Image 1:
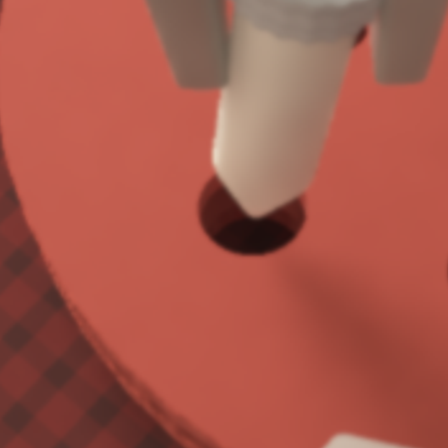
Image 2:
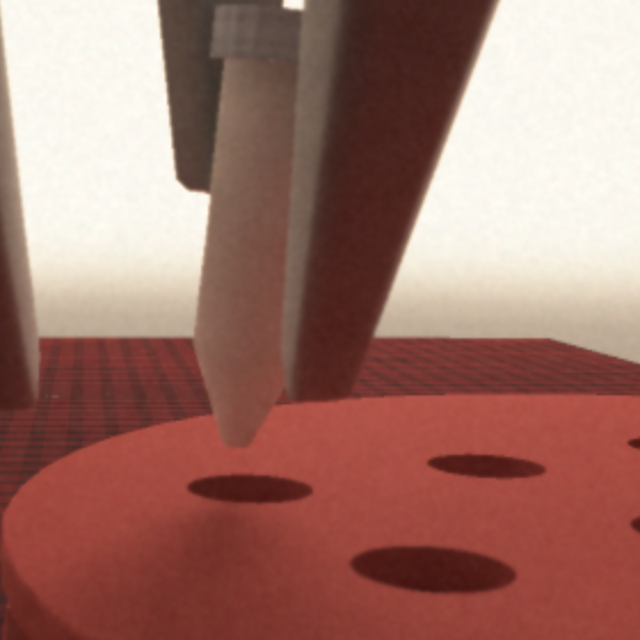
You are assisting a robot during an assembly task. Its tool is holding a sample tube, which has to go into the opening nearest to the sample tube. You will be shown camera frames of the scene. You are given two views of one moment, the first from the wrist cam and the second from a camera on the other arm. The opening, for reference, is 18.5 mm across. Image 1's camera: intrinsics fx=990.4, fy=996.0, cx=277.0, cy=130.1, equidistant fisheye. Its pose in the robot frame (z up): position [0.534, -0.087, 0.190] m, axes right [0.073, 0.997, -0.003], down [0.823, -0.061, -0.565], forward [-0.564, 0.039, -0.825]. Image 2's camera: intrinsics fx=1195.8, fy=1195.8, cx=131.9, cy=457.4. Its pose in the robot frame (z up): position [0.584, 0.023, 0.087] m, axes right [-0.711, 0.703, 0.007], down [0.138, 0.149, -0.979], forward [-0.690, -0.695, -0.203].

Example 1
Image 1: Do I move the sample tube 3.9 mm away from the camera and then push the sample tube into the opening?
No. Tilt the sample tube's top 7.3° left, pivoting on its leading end. Then make that move, and slide it straight in.
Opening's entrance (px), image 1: [252, 207]
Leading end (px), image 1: [255, 205]
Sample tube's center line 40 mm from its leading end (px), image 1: [289, 44]
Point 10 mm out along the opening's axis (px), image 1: [250, 175]
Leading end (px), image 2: [236, 444]
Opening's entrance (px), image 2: [249, 488]
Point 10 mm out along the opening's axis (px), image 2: [251, 421]
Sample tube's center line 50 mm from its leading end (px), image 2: [281, 78]
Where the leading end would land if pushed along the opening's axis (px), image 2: [234, 493]
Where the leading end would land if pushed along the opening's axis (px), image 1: [256, 227]

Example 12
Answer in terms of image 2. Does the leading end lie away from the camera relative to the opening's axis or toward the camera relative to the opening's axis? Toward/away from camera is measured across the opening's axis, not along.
Toward
